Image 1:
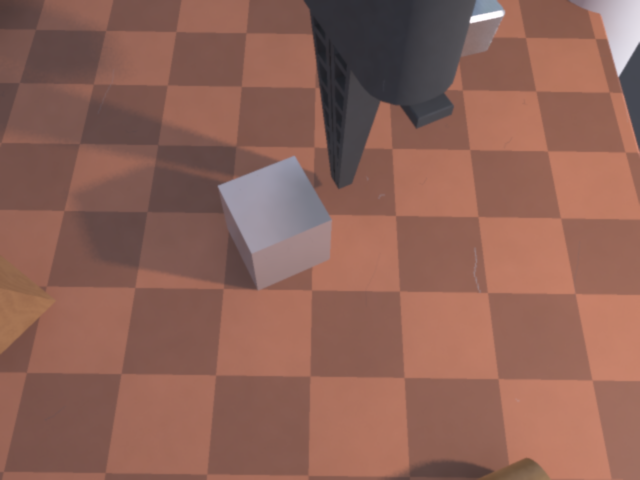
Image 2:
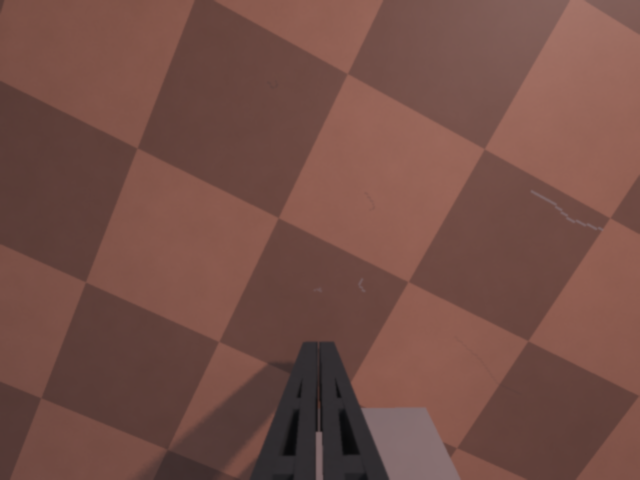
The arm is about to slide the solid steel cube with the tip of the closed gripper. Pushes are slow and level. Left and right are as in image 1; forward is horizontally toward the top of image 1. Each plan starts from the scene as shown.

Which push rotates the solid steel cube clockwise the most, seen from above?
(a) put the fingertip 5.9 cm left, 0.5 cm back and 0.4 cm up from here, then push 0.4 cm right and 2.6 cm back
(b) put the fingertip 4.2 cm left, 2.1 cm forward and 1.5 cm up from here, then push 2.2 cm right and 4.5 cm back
(b)

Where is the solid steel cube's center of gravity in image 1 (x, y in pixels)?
[276, 224]
